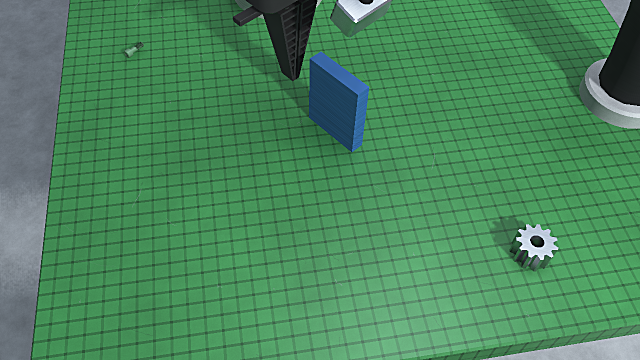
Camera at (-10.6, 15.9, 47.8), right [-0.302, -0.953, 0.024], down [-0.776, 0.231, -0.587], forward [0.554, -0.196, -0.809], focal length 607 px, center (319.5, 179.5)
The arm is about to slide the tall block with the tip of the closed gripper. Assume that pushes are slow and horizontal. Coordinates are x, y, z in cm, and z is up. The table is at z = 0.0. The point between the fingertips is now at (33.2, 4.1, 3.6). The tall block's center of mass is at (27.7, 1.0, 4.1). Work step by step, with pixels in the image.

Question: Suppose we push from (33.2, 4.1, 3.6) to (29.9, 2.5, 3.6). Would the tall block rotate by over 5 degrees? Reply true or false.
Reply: Center of mass: (336, 103)
Path: (290, 75) to (314, 94)
Looking along the push, its line passes 0.4 cm right of the center of mass.
That leaves almost no lever to turn it.
Answer: false
